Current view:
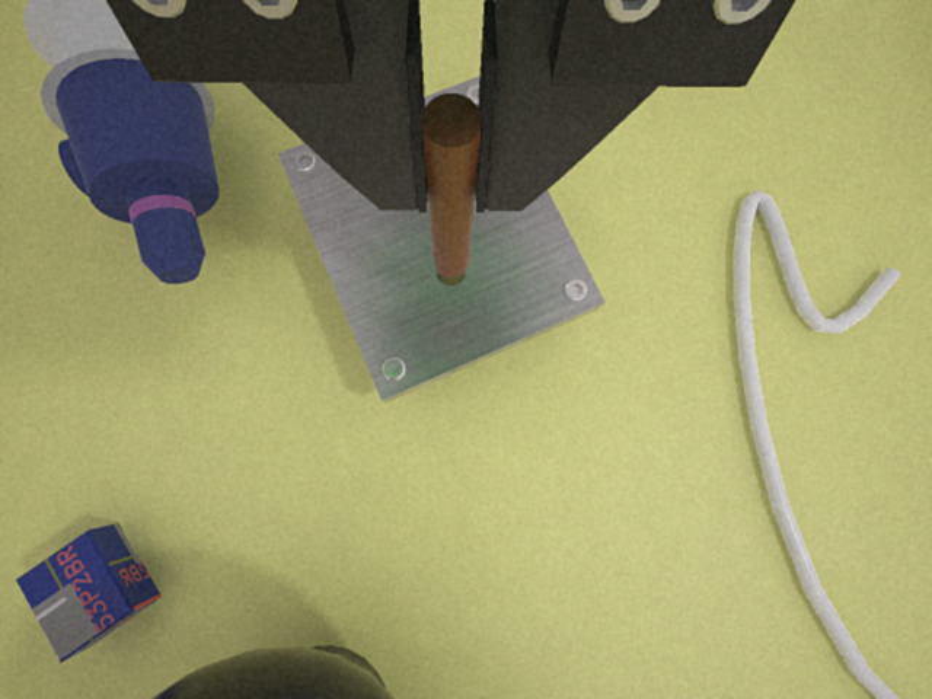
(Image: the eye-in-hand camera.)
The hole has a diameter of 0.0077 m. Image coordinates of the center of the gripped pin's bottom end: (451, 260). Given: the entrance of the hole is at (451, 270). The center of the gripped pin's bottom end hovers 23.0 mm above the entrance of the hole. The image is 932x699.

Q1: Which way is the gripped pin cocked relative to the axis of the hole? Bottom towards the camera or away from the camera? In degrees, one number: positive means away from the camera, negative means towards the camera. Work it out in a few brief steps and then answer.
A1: Bottom at (451, 260)
30 mm back along its center line: (451, 180)
If it were straight, that would be at (451, 180)
The difference has a component of 0.0 px away from the camera
At about 6.67 px/mm, that's 0.0 / 6.67 = 0.0 mm
Its top leans asin(0.0 / 30) = 0° that way
Answer: 0
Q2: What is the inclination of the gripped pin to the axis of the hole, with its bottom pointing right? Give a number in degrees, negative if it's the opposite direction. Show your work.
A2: Bottom at (451, 260)
30 mm back along its center line: (451, 180)
If it were straight, that would be at (451, 180)
The difference has a component of 0.0 px left
At about 7.24 px/mm, that's 0.0 / 7.24 = 0.0 mm
Its top leans asin(0.0 / 30) = 0° that way
Answer: 0
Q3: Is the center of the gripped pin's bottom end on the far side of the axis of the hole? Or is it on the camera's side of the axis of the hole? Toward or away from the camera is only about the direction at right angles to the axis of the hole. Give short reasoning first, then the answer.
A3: Bottom at (451, 260), hole at (451, 270)
Gap along the axis ≈ 23.0 mm
Pushed straight in, it lands at (451, 295)
Its miss has a component of 24.9 px towards the camera
Scale that way ≈ 3.95 px/mm
Offset = 24.9 / 3.95 = 6.3 mm
Answer: camera's side
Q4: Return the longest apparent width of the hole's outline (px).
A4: 31
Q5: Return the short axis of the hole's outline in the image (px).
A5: 30
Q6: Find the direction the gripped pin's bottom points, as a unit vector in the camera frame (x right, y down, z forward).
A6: [-0.01, 0.18, 0.98]
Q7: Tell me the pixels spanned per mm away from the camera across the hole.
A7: 3.9
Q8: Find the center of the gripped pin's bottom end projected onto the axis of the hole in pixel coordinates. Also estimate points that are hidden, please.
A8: (451, 230)
